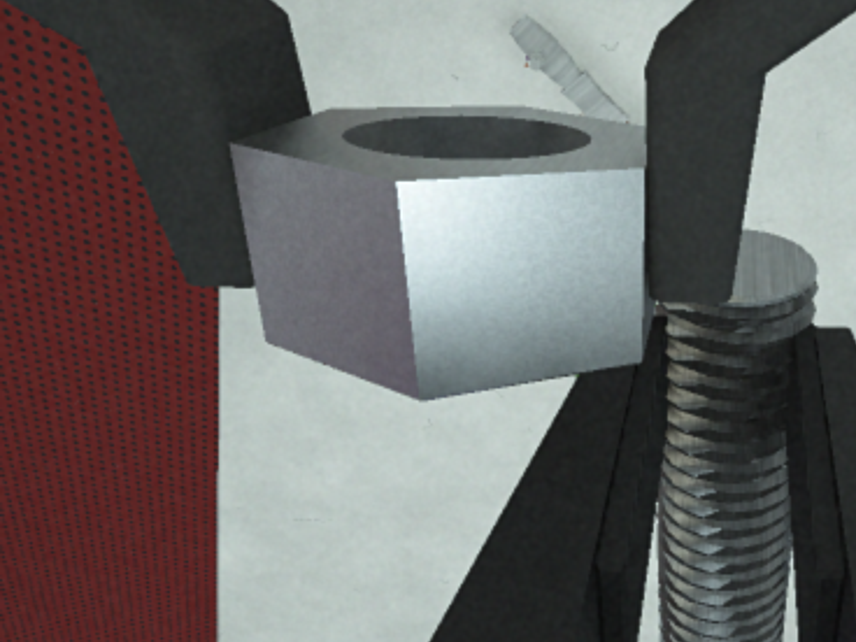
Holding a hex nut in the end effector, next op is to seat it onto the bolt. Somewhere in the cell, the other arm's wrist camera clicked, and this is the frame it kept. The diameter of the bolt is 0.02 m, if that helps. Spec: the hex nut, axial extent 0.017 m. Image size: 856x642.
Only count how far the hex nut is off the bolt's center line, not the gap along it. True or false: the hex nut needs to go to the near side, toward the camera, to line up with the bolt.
False

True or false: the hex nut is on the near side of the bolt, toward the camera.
True

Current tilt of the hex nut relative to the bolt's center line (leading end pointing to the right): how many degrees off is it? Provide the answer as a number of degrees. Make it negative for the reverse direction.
-2

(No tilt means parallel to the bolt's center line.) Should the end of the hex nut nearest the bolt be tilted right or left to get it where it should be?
right

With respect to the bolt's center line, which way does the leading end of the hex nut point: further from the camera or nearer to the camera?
Nearer

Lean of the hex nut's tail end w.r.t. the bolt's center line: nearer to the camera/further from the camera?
Further

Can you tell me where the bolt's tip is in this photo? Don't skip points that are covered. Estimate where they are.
[736, 259]

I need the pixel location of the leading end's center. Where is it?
[483, 316]

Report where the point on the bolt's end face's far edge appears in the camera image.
[727, 228]

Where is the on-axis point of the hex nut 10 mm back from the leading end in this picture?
[476, 213]

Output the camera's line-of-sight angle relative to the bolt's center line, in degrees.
65

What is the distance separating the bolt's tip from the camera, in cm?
10.3 cm

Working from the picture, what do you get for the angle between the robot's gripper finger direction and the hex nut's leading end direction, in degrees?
8

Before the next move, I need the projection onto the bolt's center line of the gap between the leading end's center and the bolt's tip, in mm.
2.7

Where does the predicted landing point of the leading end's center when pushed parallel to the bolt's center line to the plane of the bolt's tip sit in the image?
[486, 340]

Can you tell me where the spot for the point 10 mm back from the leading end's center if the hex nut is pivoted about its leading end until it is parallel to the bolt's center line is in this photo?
[470, 218]
